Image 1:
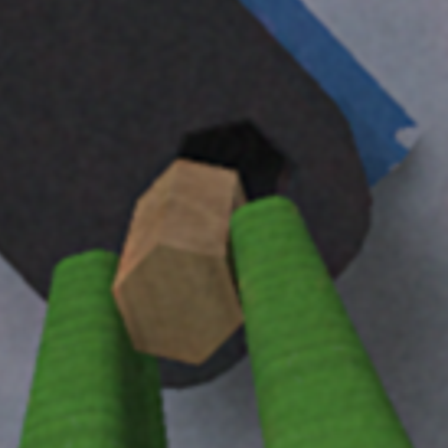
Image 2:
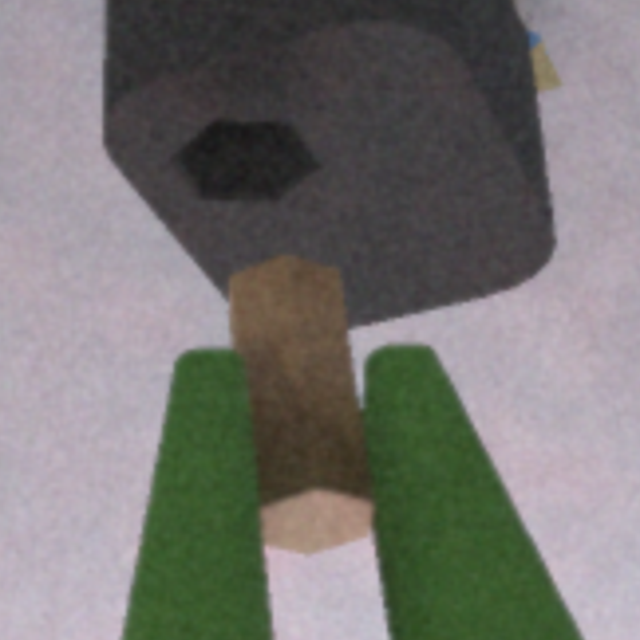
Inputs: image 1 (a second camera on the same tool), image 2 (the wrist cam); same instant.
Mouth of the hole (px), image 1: [230, 182]
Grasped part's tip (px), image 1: [196, 213]
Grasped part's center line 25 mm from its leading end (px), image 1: [179, 300]
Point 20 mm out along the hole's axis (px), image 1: [231, 229]
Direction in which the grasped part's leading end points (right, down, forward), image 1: [0.15, -0.32, 0.94]
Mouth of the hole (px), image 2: [244, 162]
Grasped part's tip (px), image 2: [282, 291]
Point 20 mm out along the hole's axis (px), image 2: [250, 329]
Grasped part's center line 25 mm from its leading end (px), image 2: [312, 512]
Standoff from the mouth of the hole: 15 mm
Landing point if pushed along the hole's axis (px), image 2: [277, 170]
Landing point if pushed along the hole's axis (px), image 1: [197, 180]
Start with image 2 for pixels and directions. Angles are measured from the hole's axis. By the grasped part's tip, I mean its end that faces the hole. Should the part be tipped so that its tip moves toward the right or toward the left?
Its tip should move toward the right.
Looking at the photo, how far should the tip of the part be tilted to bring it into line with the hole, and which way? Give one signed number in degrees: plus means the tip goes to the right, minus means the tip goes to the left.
4°
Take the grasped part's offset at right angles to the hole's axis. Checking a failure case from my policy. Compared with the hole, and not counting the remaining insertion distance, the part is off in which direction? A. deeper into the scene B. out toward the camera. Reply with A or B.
A
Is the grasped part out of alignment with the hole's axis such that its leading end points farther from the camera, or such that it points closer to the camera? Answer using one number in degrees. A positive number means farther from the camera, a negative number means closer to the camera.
+3
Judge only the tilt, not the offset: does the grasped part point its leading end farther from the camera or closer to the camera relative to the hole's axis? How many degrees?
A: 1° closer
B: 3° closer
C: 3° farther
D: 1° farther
C
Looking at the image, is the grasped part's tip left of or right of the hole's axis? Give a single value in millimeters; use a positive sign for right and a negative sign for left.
+3
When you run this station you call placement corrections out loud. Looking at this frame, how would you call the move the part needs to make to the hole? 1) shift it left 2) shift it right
1
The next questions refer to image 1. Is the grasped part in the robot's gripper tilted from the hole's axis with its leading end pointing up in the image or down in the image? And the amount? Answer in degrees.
Up, 4°
